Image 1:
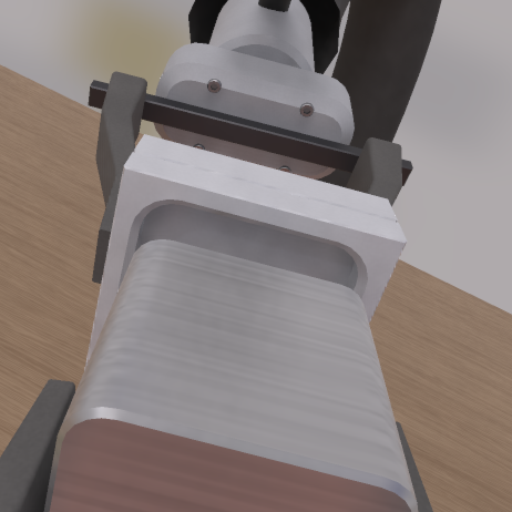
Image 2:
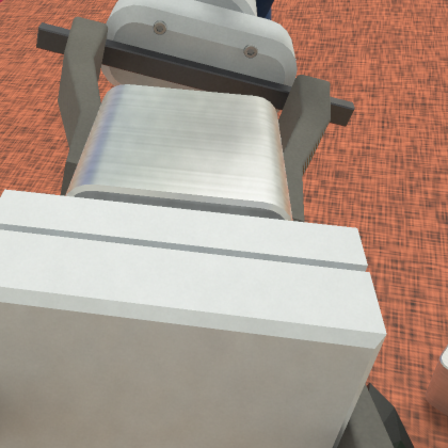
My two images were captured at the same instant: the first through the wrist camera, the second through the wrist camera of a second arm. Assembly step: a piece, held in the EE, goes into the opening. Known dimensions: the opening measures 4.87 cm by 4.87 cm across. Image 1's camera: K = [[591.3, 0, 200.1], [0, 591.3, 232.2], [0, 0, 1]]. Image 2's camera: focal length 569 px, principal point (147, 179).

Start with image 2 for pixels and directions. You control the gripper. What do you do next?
It's lined up and straight, so push it straight in.
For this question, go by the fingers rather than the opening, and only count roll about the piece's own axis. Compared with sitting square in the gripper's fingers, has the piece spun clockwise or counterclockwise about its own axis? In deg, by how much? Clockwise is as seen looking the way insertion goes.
Clockwise, 9.9 deg
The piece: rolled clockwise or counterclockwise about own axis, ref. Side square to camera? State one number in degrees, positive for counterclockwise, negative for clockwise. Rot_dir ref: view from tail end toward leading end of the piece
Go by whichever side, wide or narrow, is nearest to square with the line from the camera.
-0.9
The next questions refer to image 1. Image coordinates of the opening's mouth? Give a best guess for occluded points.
(228, 321)
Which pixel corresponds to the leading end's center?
(225, 354)
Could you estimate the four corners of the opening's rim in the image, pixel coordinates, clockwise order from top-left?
(145, 198), (370, 258), (298, 424), (107, 374)
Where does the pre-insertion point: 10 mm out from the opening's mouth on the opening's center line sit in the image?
(225, 348)
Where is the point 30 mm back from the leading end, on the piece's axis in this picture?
(214, 468)
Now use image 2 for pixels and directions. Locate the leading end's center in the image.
(170, 281)
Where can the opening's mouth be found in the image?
(166, 324)
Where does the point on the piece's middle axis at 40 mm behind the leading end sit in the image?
(182, 177)
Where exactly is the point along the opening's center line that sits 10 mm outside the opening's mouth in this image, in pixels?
(170, 288)
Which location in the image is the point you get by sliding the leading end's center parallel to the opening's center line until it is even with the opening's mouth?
(165, 324)
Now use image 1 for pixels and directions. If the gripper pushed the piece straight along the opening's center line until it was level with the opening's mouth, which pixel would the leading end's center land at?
(229, 321)
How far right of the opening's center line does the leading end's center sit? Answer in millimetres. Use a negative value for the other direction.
+0.2
